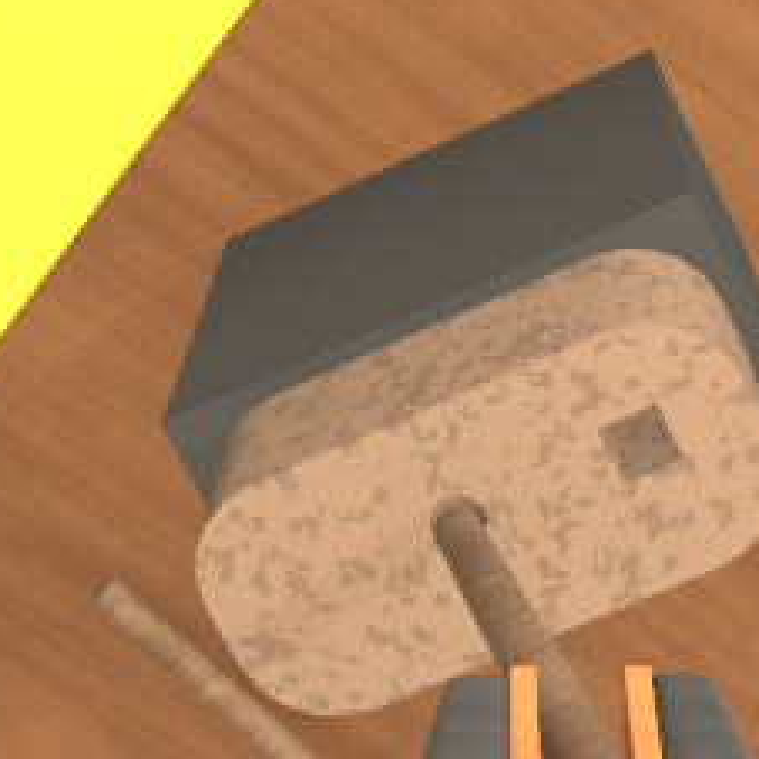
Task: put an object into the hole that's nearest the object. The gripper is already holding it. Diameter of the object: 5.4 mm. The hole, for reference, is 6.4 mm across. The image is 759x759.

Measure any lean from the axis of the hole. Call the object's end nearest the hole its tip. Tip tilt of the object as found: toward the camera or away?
As found, the tip is tilted 15.1° away from the camera.
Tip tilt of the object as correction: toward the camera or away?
As correction, the tip should be tilted 15.1° toward the camera.
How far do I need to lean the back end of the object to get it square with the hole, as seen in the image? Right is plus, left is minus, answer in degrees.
-10.1°
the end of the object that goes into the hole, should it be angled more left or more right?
right
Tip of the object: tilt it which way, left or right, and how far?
10.1° to the right
